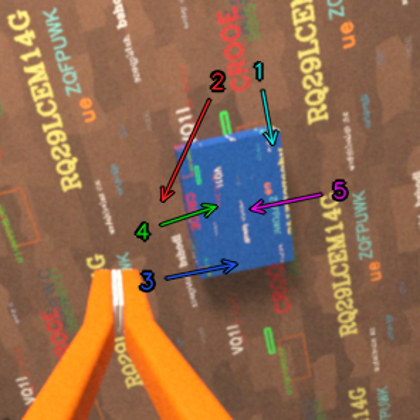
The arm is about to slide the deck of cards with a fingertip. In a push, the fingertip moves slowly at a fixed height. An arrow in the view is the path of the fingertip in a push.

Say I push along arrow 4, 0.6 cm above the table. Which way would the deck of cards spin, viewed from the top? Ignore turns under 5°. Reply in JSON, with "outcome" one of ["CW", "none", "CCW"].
{"outcome": "none"}
